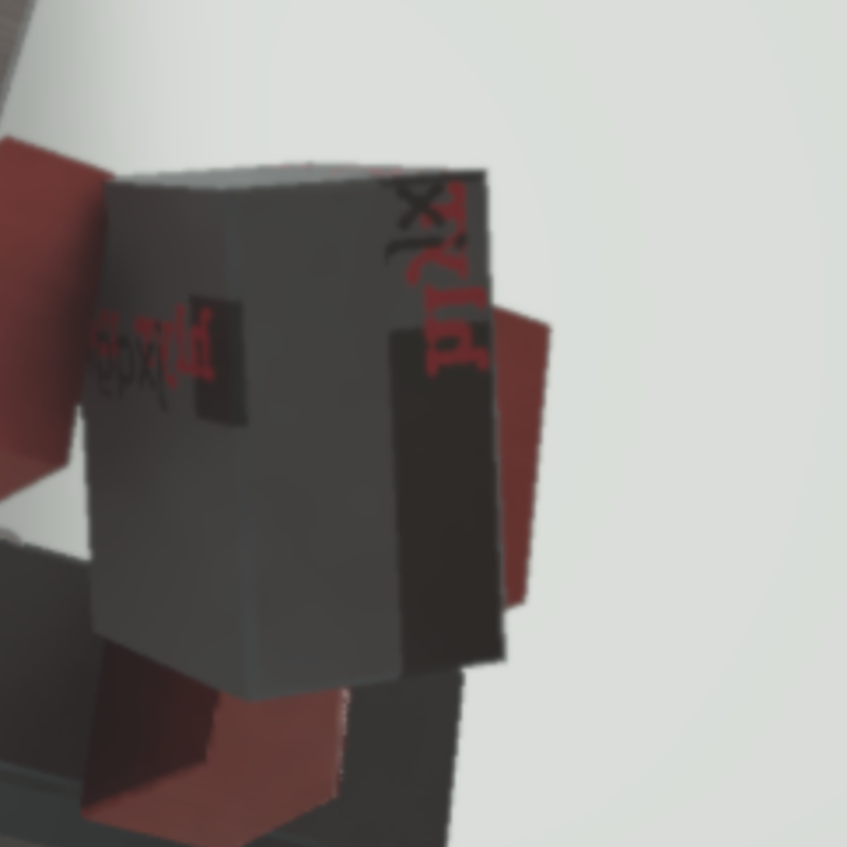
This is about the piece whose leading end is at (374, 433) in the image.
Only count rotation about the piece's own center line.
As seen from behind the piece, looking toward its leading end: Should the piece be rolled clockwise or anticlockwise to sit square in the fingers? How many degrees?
anticlockwise, 22°

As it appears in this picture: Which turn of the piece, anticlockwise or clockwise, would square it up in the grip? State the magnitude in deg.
clockwise, 22°
